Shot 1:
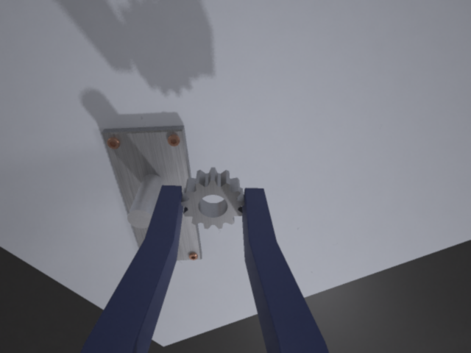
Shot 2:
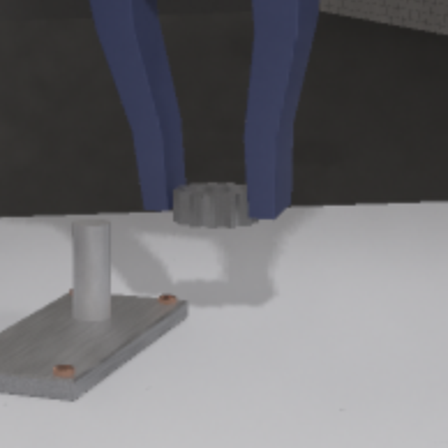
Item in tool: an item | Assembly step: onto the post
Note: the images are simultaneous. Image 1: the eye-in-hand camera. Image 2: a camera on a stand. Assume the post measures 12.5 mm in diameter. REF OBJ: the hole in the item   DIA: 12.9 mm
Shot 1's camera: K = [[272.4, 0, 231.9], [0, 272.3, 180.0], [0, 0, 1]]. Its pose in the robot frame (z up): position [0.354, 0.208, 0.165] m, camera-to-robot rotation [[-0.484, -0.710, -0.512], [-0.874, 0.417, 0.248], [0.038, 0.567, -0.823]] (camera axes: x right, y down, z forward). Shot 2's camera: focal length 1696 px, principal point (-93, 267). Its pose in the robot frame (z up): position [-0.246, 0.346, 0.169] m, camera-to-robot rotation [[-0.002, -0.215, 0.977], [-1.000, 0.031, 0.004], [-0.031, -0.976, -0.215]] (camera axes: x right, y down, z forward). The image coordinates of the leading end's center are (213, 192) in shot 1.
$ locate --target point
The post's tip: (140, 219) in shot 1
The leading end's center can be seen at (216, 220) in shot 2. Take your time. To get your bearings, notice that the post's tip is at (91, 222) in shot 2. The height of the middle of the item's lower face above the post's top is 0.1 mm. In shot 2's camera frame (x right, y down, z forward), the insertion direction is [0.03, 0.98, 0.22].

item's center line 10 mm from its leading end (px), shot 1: (213, 206)
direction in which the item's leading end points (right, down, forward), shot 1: [-0.04, -0.57, 0.82]
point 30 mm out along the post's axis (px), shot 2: (90, 130)
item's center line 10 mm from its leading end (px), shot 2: (217, 190)
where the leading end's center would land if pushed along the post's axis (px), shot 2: (216, 221)
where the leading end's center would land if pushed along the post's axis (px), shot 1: (213, 192)

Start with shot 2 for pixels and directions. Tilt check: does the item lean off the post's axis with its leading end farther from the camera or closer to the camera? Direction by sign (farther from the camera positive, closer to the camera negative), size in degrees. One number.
0

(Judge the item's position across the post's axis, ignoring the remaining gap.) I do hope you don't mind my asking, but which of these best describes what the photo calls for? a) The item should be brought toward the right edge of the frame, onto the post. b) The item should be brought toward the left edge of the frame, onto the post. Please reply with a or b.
b

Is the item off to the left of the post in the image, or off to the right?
It's off to the right.
